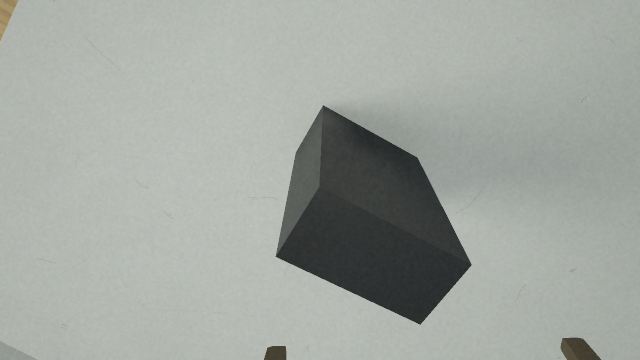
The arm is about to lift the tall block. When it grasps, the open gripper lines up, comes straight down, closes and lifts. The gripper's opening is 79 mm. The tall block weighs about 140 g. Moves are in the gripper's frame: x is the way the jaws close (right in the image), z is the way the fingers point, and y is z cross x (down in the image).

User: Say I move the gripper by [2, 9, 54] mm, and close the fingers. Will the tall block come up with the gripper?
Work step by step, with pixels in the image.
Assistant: Open fingertips: [304, 266] and [498, 259]
Their height above the table: 63 mm
Way in: clear.
The fingers overlap it by 31 mm from their tips.
They meet a corner or a slope.
That's too steep for friction to hold.
Answer: No.
